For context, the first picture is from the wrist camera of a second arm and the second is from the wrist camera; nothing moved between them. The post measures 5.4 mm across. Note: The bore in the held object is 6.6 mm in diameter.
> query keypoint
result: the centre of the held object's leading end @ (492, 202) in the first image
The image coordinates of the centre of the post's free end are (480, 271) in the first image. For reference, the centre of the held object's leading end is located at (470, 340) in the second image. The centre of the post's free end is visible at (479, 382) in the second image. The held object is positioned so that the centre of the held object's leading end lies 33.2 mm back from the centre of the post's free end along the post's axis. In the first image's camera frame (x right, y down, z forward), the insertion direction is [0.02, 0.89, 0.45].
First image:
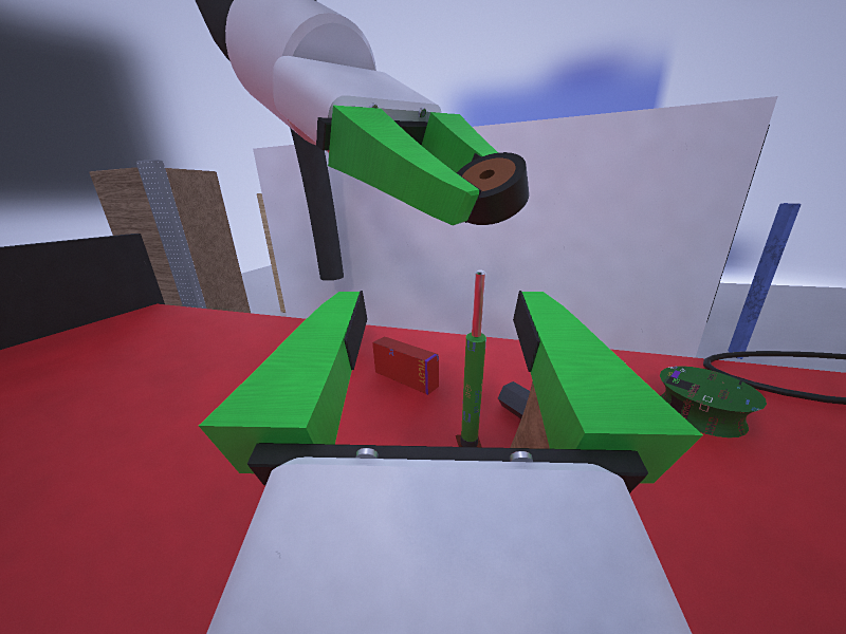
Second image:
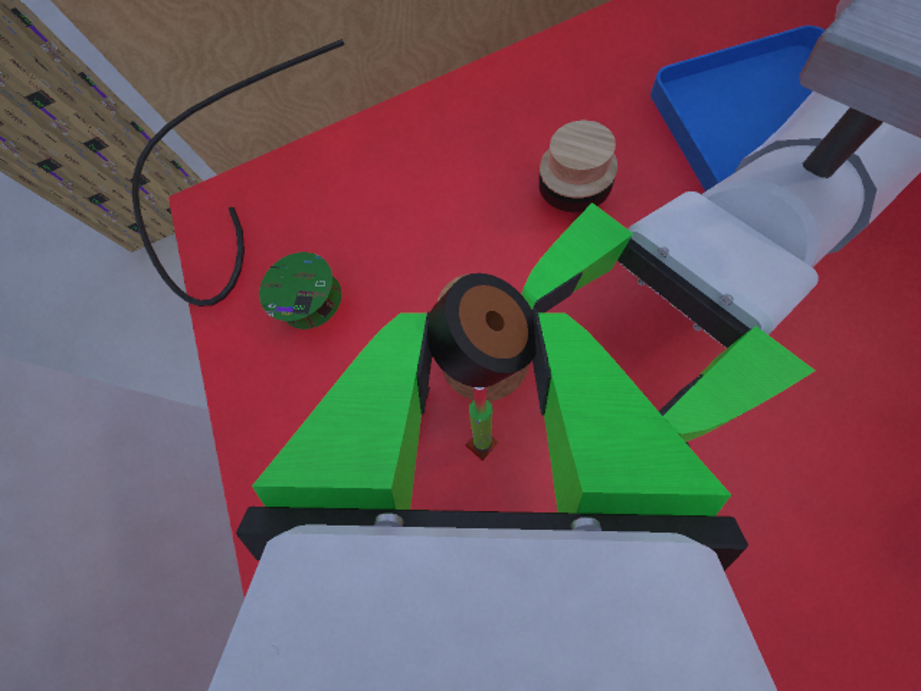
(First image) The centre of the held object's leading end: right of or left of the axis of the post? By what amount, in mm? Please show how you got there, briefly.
Leading end at (492, 202), post at (480, 271)
Gap along the axis ≈ 33.2 mm
Pushed straight on, it lands at (487, 271)
Its miss has a component of 7.0 px right
Scale that way ≈ 1.97 px/mm
Offset = 7.0 / 1.97 = 3.6 mm
So: Right, 3.6 mm
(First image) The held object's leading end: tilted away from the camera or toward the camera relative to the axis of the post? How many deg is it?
Away, 28°
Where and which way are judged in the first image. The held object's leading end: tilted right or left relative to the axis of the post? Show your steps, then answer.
Leading end at (492, 202)
10 mm back along its center line: (488, 183)
If it were straight, that would be at (494, 179)
The difference has a component of 5.5 px left
At about 2.28 px/mm, that's 5.5 / 2.28 = 2.4 mm
Its tail end leans asin(2.4 / 10) = 14° that way, so its leading end points right
So: Right
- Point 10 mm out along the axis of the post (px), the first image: (481, 252)
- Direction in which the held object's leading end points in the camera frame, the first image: [0.34, 0.57, 0.75]
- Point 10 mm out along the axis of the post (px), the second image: (478, 373)
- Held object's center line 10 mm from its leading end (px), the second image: (486, 327)
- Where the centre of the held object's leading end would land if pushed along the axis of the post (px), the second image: (473, 375)
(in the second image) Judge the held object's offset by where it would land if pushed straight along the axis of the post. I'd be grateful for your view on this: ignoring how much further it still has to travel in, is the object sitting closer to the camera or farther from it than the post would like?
farther
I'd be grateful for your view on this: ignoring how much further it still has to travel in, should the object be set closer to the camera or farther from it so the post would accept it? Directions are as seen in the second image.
closer
